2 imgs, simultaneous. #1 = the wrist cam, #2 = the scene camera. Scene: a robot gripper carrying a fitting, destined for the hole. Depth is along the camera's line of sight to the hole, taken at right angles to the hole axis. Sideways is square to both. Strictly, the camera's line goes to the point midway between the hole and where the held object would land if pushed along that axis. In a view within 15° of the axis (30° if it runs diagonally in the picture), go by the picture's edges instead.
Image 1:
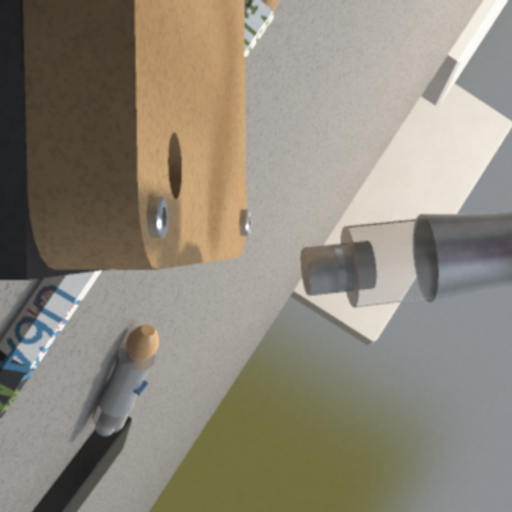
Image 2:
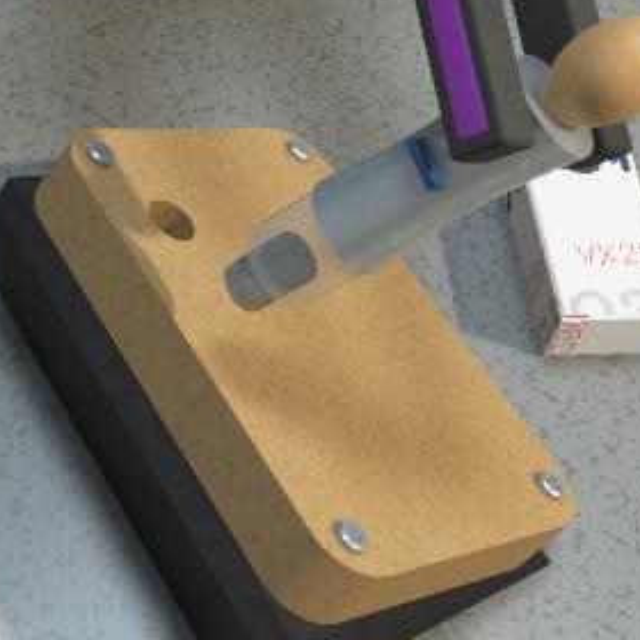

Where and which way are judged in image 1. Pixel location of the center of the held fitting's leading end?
(305, 272)

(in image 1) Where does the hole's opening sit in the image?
(175, 166)

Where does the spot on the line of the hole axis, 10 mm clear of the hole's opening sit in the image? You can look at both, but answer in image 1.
(263, 166)

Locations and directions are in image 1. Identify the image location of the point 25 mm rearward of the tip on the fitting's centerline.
(479, 252)

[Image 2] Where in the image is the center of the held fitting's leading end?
(242, 288)

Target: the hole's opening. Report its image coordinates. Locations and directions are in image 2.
(171, 219)

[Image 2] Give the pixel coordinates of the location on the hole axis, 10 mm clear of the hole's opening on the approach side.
(210, 171)

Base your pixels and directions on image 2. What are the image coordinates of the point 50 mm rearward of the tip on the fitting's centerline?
(591, 84)

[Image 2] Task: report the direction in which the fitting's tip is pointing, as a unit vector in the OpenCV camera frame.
[-0.63, 0.50, 0.60]

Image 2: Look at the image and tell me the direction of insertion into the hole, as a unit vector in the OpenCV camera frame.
[-0.46, 0.70, 0.54]

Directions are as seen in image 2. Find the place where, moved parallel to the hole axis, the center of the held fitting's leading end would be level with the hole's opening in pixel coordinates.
(187, 352)

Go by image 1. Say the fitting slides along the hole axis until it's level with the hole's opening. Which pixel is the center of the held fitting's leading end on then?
(210, 271)

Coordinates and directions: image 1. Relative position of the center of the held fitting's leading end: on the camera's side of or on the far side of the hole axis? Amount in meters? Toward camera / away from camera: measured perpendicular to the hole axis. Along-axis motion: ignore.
Far side, 0.0215 m

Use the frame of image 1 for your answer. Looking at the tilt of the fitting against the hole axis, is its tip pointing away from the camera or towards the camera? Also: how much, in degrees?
Towards, 15°

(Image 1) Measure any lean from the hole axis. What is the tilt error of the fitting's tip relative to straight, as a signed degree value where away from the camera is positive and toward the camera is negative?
-15°

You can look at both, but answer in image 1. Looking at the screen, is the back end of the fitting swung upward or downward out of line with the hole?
upward

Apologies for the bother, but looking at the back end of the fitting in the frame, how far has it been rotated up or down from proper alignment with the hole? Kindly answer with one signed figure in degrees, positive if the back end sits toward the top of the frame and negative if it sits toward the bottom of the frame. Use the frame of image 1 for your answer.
+6°

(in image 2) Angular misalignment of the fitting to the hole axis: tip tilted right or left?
Left
